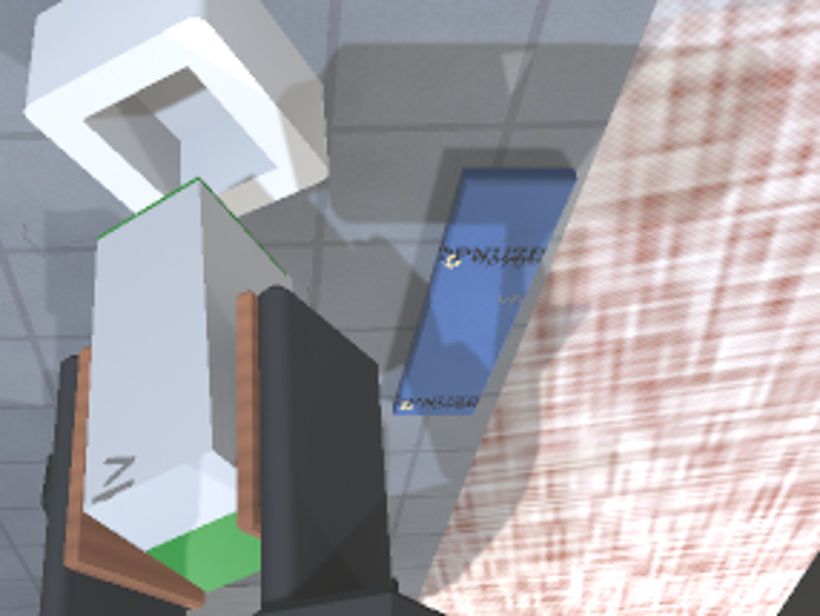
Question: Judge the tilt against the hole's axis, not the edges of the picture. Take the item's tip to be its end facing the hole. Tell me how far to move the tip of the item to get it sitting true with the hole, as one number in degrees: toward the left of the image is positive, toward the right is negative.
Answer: -2°
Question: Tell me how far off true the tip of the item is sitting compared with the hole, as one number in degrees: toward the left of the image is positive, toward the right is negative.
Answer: 2°
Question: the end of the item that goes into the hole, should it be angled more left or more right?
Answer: right
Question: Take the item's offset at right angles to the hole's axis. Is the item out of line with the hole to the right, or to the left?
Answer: right
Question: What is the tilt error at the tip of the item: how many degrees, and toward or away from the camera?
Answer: 11° away from the camera
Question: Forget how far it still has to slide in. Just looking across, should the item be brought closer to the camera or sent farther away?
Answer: farther away
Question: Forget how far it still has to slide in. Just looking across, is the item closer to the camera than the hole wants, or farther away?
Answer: closer
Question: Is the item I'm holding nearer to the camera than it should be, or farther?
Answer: It's nearer than it should be.
